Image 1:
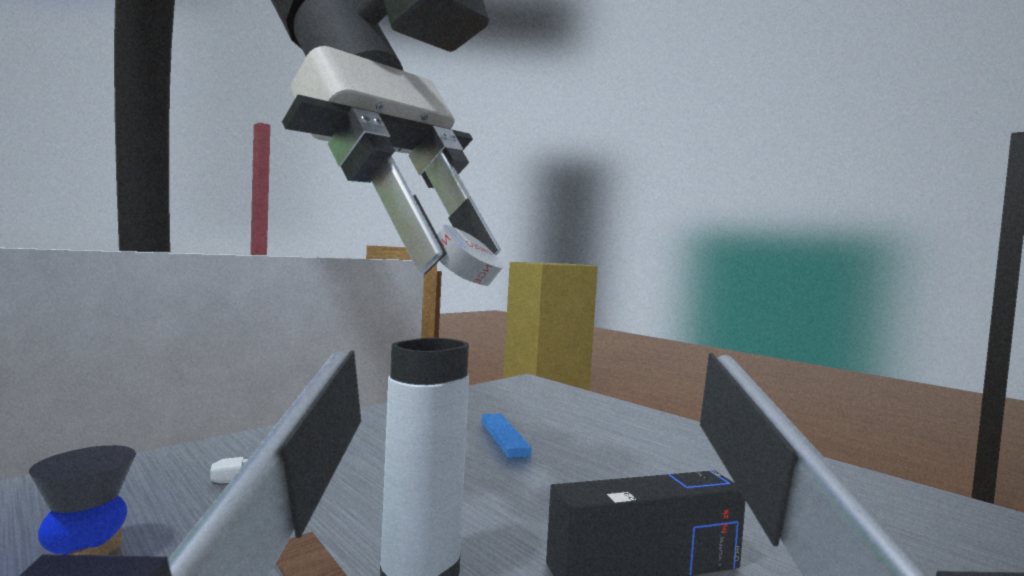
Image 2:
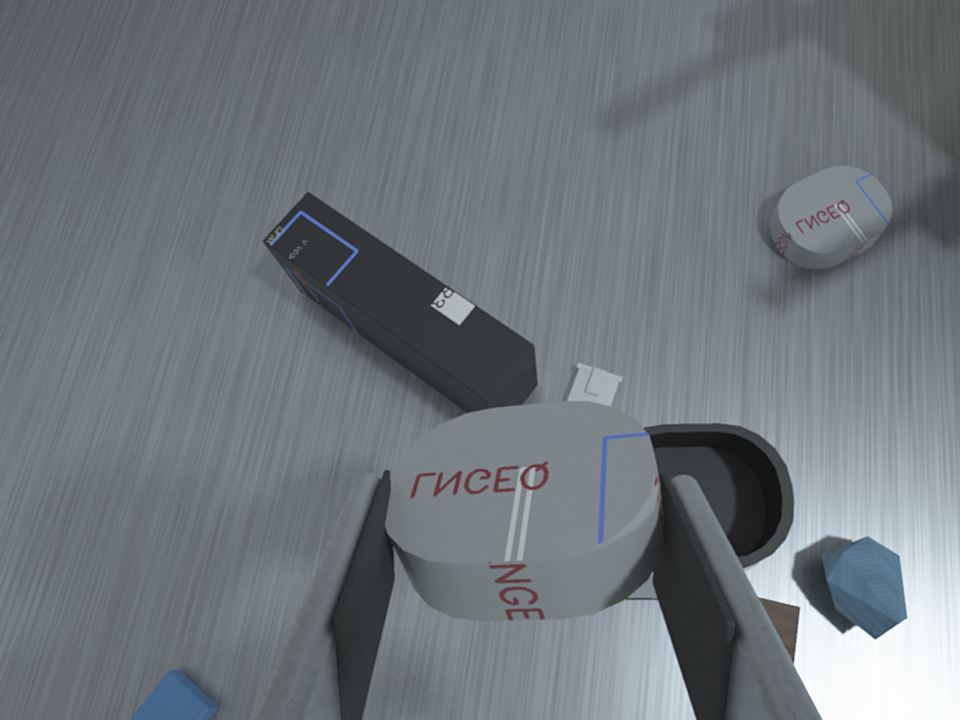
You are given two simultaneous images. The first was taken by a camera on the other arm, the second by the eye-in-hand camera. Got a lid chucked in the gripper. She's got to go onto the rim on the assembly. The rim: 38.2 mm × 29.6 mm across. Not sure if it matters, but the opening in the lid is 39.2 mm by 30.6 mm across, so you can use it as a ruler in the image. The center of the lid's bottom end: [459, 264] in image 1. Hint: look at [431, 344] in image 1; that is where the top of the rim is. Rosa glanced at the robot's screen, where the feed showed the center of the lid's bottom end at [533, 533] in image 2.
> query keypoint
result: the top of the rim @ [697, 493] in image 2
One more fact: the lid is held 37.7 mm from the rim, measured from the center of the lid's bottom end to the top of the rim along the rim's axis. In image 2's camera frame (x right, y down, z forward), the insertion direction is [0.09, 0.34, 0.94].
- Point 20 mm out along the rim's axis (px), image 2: [715, 474]

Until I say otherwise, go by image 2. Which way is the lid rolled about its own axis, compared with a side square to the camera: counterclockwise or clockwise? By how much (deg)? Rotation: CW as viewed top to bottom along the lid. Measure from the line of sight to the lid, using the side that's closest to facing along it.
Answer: Clockwise, 19°
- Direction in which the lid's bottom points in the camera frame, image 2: [0.25, 0.80, 0.55]
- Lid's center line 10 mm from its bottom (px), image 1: [470, 250]
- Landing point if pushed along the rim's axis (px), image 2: [539, 556]
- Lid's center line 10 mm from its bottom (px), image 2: [519, 488]

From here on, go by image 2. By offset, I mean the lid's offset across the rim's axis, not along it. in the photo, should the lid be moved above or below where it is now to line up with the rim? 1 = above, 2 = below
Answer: 1

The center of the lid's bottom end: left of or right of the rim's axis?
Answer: Left

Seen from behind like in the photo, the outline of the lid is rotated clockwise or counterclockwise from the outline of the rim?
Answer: clockwise

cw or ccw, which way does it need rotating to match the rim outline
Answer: ccw

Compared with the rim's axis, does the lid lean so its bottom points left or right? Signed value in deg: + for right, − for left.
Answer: 10

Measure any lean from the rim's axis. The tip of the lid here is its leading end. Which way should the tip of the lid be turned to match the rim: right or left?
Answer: Left

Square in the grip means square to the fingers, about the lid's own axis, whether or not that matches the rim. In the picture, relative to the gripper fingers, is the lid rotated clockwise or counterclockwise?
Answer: It's rotated clockwise.

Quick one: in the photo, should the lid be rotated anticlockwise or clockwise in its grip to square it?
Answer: It should be rotated anticlockwise in its grip.

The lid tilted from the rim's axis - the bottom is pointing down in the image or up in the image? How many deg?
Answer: Down, 35°

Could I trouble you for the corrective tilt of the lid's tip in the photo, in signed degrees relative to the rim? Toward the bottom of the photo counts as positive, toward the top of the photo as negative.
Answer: -35°
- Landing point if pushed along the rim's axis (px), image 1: [456, 333]
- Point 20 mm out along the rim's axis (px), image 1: [432, 302]

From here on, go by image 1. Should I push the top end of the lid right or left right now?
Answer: Left
